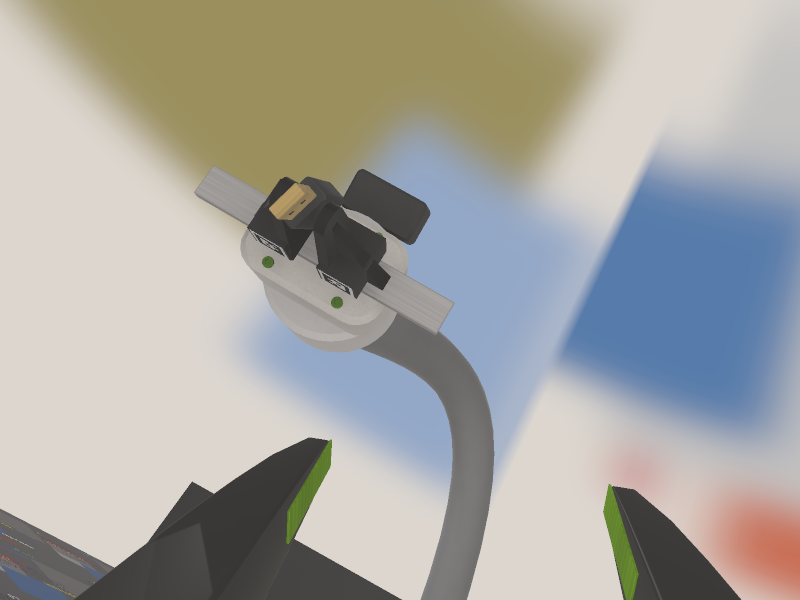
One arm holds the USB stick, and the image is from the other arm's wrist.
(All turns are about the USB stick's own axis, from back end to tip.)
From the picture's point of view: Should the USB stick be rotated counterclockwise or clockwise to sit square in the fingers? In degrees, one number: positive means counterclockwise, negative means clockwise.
+19.9
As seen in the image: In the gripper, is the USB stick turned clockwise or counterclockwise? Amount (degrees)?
clockwise, 19.9°
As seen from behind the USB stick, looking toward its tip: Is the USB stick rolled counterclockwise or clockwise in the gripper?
counterclockwise
